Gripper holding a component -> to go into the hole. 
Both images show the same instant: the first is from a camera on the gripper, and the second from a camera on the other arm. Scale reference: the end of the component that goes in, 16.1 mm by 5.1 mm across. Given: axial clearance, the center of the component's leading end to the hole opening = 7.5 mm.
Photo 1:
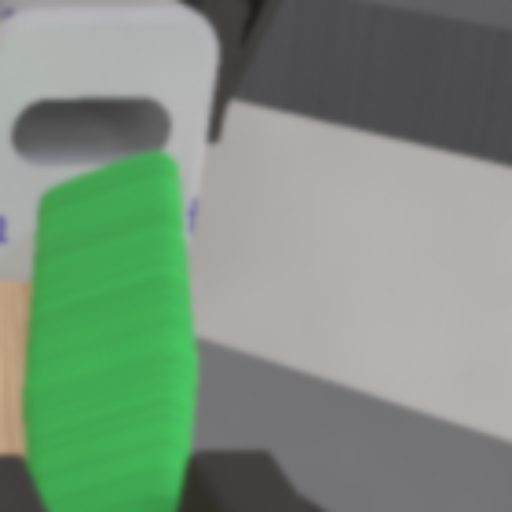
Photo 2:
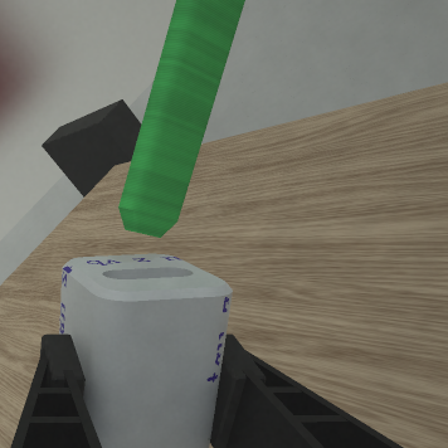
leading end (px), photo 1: [107, 178]
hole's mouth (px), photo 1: [91, 131]
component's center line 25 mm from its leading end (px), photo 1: [107, 260]
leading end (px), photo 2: [142, 233]
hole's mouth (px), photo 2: [147, 273]
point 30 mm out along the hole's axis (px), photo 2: [162, 118]
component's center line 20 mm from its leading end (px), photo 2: [171, 134]
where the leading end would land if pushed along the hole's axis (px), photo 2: [139, 269]
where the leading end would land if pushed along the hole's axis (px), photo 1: [90, 161]
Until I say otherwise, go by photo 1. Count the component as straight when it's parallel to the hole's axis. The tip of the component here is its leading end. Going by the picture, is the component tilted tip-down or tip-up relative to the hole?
tip-up
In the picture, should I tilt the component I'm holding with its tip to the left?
Yes
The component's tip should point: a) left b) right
a
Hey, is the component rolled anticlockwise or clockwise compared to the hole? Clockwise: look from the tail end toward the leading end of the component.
anticlockwise
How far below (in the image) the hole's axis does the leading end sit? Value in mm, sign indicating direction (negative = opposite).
+3.5
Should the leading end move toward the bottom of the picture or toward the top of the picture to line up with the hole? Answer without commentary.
up
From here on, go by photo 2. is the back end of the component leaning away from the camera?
yes
